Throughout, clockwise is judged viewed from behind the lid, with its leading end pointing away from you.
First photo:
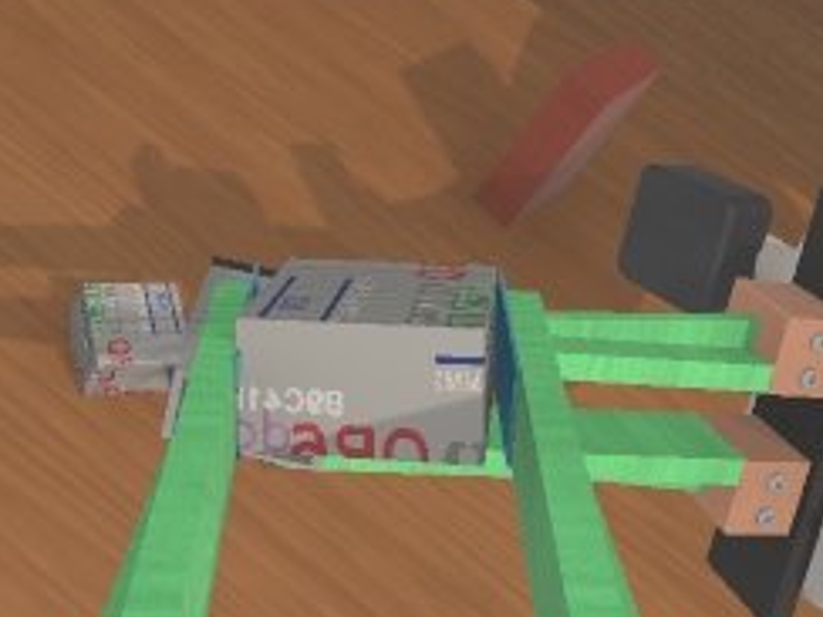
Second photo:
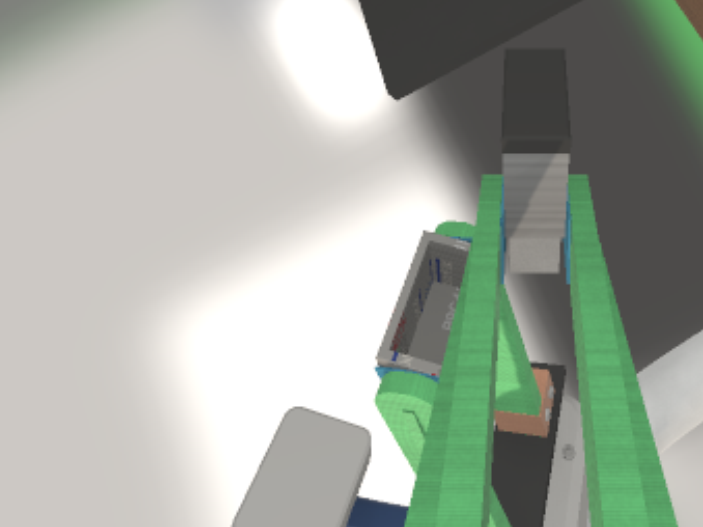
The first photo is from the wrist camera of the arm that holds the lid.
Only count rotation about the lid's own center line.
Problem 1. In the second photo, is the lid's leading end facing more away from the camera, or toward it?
toward
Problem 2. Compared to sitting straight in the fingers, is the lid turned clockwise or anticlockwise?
anticlockwise
